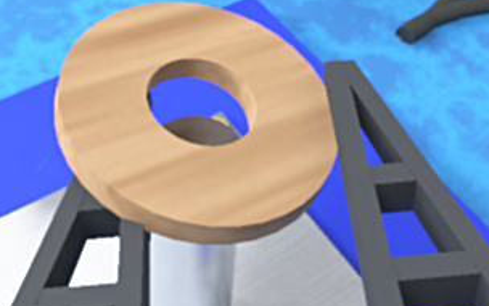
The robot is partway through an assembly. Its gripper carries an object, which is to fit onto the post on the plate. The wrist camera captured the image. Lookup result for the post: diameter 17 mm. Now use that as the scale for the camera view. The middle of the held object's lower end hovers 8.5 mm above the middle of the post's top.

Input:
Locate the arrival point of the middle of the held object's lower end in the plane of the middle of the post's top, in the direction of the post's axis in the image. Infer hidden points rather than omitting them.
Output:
[194, 153]
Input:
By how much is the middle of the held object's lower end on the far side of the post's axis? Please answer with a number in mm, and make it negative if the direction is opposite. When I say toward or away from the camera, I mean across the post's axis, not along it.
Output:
0.2
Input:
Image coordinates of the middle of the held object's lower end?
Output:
[195, 119]
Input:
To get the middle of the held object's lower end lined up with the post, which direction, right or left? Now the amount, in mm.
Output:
Right, 0.2 mm
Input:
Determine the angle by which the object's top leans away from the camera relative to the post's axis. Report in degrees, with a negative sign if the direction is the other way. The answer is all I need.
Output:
1
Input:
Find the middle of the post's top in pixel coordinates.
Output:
[195, 154]
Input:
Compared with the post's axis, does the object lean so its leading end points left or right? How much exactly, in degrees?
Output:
Left, 11 deg
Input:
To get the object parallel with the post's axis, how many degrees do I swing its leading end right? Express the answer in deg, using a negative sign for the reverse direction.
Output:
11
